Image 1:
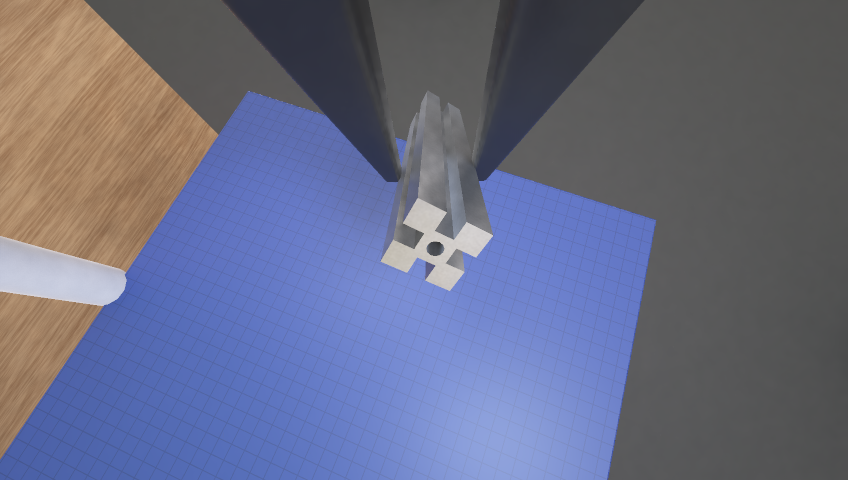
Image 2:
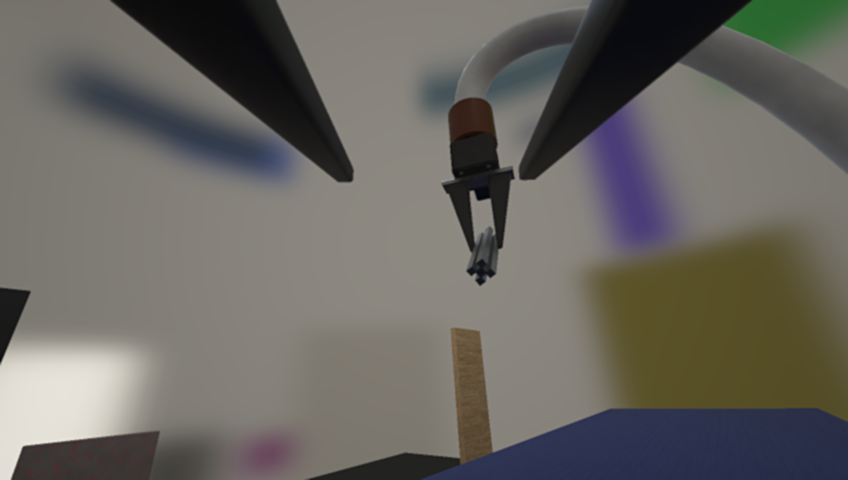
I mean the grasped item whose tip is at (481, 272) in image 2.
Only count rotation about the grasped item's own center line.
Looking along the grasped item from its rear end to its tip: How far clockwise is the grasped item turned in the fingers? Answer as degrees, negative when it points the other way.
30
